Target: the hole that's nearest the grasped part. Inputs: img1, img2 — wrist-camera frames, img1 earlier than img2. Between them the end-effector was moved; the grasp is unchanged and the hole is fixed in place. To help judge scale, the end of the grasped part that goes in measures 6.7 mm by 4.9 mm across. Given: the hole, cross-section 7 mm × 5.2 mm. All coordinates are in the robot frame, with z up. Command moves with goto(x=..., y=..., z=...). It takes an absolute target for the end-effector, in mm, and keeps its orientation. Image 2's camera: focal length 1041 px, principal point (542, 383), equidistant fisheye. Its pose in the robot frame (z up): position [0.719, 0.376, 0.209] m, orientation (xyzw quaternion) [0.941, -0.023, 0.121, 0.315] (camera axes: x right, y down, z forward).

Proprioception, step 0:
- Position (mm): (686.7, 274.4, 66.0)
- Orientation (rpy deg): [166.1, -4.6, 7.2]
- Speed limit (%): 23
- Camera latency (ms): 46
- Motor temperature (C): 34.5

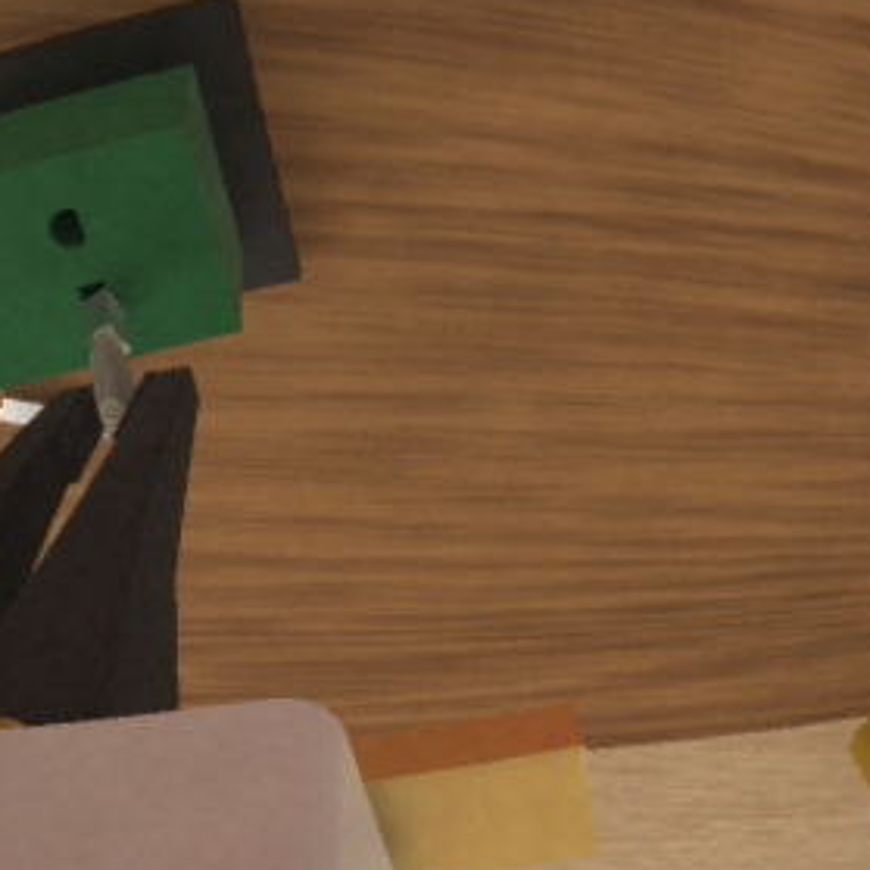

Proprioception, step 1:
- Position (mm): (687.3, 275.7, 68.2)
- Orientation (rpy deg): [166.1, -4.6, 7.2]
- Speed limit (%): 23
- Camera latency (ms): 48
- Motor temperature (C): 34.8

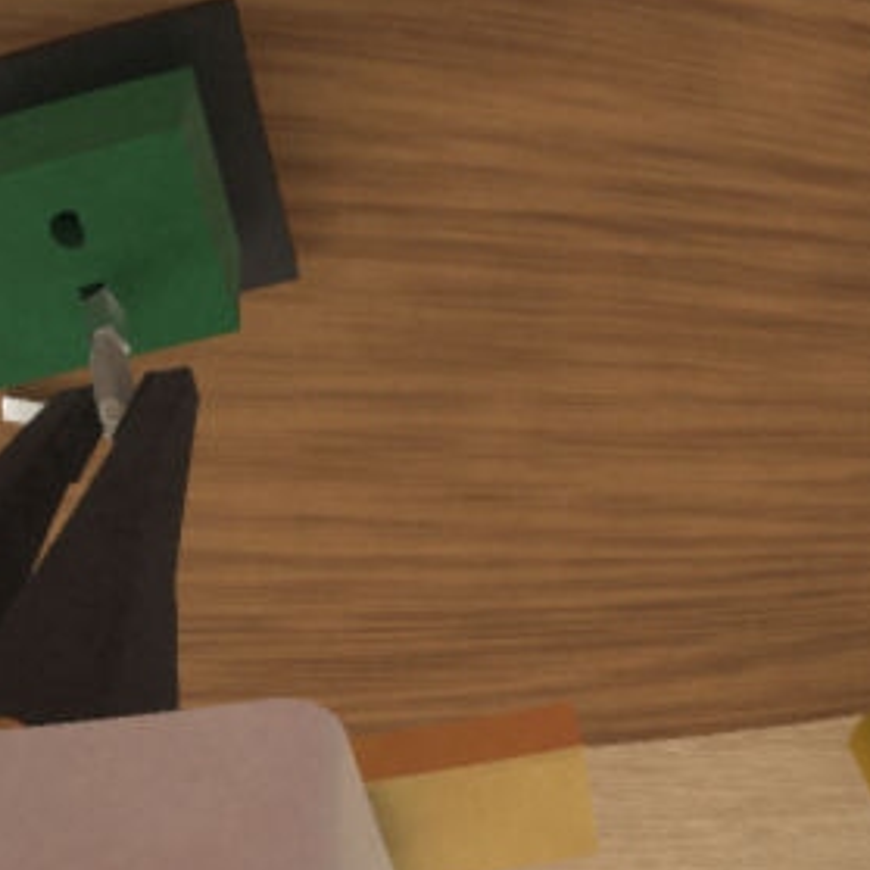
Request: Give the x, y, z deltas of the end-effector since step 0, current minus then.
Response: (0.6, 1.3, 2.2)
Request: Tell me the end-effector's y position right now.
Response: 275.7
